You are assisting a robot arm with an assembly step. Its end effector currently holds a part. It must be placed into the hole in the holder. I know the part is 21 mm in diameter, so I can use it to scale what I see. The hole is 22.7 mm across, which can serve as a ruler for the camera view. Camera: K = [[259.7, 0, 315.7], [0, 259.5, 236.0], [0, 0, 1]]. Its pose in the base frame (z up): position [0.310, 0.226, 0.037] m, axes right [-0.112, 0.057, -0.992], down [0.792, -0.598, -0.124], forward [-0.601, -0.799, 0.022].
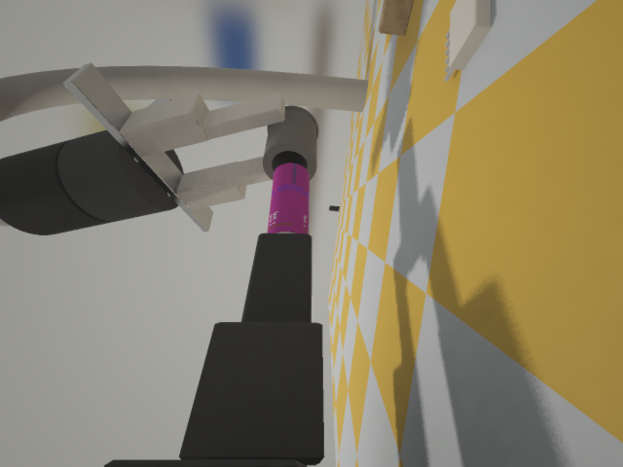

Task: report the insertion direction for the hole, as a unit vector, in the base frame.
[-0.99, 0.00, 0.11]
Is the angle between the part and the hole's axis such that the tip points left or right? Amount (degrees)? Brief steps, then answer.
Tip at (291, 176)
30 mm back along its center line: (289, 217)
If it were straight, that would be at (288, 214)
The difference has a component of 0.9 px right
At about 1.92 px/mm, that's 0.9 / 1.92 = 0.5 mm
Its tail end leans asin(0.5 / 30) = 1° that way, so its tip points left
=> 1 deg left
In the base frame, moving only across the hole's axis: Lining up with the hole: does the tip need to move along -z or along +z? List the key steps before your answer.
Move right ≈ -1.7 mm, along [-0.11, -0.09, -0.99]
Move farther from the camera ≈ 3.2 mm, along [0.01, -1.00, 0.09]
z: -1.7 × -0.99 + 3.2 × 0.09 = 2.0 mm
=> +z
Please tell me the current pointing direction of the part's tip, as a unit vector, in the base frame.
[-0.99, 0.10, 0.12]
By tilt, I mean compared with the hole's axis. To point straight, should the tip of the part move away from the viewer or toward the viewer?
away
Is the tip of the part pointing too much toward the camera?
Yes
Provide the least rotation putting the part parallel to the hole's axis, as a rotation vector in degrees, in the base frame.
[1, 0, 6]
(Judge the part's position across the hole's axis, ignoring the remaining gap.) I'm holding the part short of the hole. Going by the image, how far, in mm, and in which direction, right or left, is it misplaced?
1.7 mm, right
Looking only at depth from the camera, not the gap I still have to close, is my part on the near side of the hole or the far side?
It's on the near side.
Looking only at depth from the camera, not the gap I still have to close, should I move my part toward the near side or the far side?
Toward the far side.
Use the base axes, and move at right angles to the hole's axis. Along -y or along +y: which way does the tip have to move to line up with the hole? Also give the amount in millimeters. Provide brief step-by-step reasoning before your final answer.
Move right ≈ -1.7 mm, along [-0.11, -0.09, -0.99]
Move farther from the camera ≈ 3.2 mm, along [0.01, -1.00, 0.09]
y: -1.7 × -0.09 + 3.2 × -1.0 = -3.0 mm
=> 3.0 mm -y
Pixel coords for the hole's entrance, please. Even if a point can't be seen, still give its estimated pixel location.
(289, 166)
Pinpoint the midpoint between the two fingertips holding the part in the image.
(287, 257)
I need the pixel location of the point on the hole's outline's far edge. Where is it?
(288, 180)
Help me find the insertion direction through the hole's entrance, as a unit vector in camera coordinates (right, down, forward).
[0.00, -0.80, 0.60]
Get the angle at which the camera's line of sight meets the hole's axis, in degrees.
38
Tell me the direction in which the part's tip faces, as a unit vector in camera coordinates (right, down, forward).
[0.00, -0.86, 0.52]
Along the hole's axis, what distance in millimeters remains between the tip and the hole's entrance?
12.6 mm
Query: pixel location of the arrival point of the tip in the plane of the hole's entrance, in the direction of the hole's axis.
(292, 162)
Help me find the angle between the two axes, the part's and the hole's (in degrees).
6
